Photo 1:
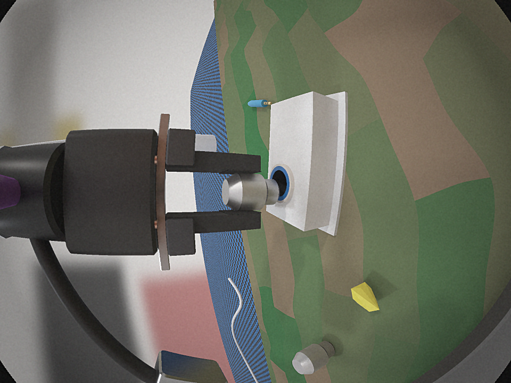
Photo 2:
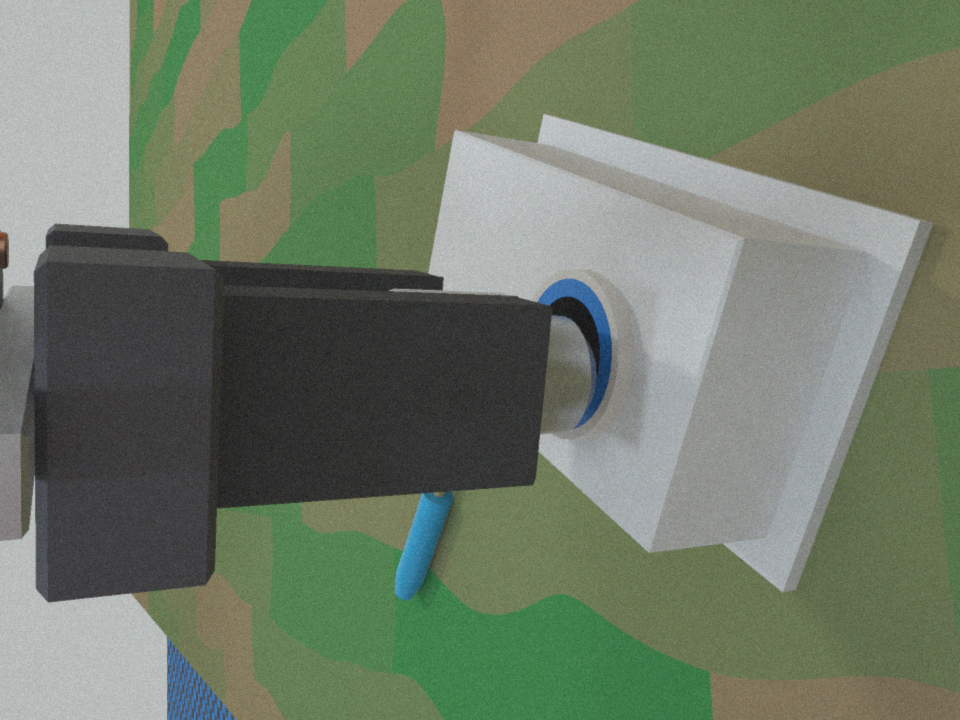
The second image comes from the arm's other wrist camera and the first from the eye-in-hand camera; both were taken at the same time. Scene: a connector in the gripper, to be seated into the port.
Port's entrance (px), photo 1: (278, 183)
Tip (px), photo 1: (275, 192)
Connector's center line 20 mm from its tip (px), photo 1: (250, 192)
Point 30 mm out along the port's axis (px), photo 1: (240, 185)
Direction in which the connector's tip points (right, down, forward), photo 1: [0.90, 0.00, 0.44]
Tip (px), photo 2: (573, 374)
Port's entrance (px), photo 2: (564, 354)
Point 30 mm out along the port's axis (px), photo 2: (401, 351)
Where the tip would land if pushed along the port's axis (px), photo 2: (584, 374)
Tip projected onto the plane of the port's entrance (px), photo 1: (277, 191)
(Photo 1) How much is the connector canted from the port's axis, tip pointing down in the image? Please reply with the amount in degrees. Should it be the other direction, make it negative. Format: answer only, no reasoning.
3
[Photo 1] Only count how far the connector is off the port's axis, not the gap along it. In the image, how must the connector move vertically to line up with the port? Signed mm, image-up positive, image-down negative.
+6 mm
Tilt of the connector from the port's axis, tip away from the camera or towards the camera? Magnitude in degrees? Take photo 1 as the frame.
1° towards
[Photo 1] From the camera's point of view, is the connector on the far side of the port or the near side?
The far side
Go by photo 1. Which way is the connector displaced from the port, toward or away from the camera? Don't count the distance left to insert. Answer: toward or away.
away
